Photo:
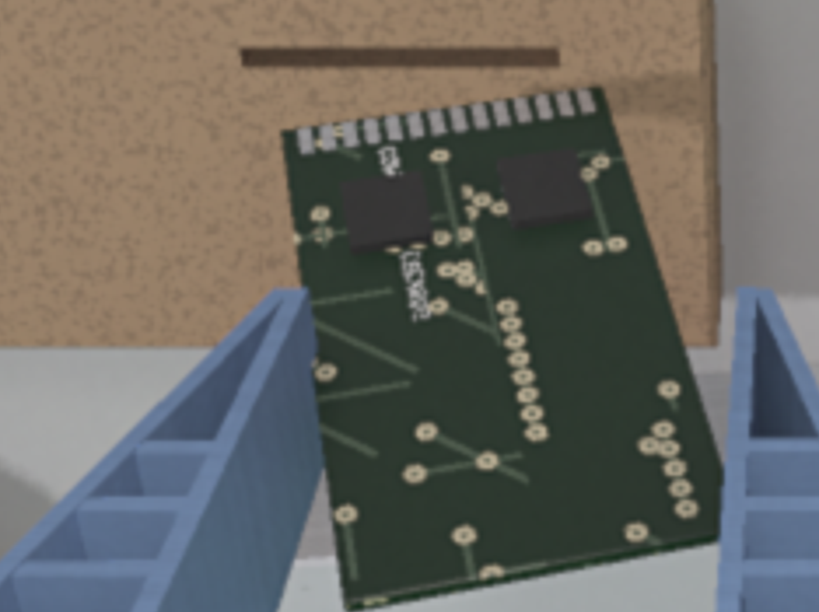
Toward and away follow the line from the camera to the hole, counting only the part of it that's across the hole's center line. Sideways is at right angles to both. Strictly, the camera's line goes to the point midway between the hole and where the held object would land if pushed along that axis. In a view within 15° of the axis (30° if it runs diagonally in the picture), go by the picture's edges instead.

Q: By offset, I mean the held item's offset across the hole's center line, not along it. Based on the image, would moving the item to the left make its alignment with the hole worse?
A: No

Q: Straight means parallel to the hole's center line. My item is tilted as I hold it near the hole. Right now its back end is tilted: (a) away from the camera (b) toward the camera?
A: a

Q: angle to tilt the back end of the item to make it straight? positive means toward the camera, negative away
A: +5.7°

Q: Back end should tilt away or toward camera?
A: toward

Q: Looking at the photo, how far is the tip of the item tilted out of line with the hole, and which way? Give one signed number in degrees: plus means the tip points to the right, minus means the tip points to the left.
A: -19.3°

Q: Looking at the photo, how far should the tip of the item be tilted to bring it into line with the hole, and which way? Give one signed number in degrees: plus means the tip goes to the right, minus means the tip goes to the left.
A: 19.3°
